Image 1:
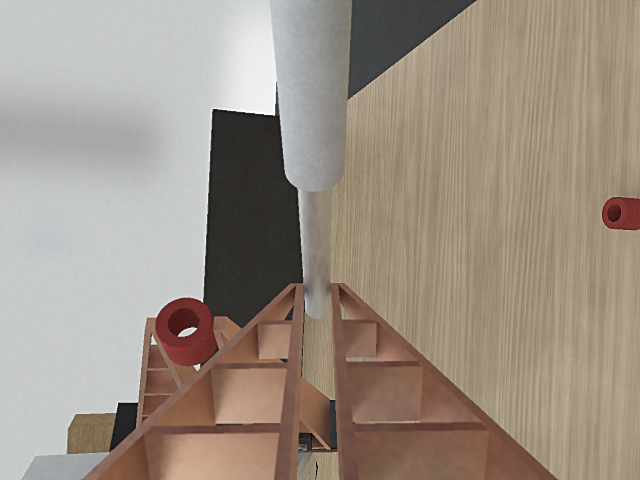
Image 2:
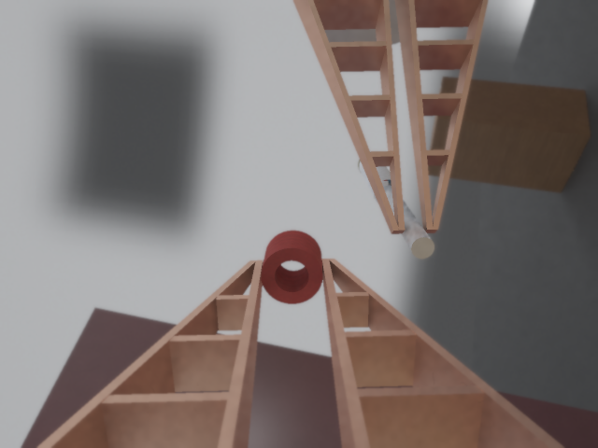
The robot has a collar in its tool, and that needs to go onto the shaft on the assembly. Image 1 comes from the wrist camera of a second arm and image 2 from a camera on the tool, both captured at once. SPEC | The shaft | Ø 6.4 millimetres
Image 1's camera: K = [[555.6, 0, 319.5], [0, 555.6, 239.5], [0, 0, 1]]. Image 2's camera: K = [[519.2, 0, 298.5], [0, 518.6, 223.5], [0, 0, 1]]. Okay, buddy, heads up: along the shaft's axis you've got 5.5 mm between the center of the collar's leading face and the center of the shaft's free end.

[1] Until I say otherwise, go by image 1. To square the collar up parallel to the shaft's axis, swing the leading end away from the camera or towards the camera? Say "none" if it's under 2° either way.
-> none
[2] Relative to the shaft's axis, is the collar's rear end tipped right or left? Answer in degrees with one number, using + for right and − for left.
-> -2.1
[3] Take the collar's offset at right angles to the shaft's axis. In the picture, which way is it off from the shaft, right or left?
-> left
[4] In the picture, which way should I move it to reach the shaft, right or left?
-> right
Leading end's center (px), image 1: [183, 322]
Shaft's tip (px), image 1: [317, 307]
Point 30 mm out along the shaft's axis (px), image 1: [318, 353]
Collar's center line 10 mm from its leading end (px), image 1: [189, 337]
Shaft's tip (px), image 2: [422, 248]
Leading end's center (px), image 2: [293, 256]
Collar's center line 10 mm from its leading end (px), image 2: [292, 272]
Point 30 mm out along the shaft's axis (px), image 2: [456, 300]
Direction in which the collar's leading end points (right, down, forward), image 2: [0.02, -0.34, 0.94]
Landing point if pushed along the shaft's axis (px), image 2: [293, 248]
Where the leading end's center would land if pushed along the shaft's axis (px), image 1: [178, 312]
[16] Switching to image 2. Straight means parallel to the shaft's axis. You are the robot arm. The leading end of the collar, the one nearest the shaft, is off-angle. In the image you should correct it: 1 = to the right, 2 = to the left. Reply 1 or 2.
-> 2
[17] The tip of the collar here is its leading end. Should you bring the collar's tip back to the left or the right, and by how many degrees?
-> The left, 2.1°
